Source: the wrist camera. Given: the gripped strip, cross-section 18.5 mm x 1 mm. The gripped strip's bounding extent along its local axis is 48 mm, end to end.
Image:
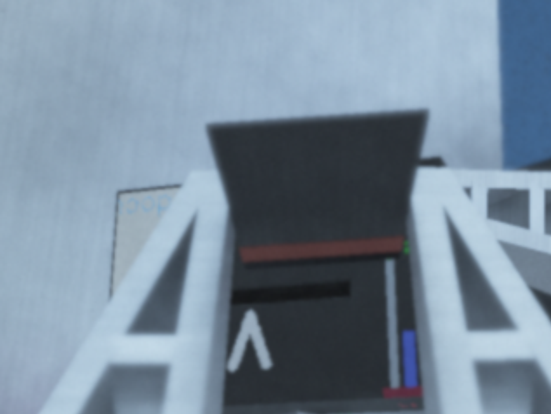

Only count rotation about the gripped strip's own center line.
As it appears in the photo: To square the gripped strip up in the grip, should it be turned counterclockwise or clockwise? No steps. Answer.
Clockwise
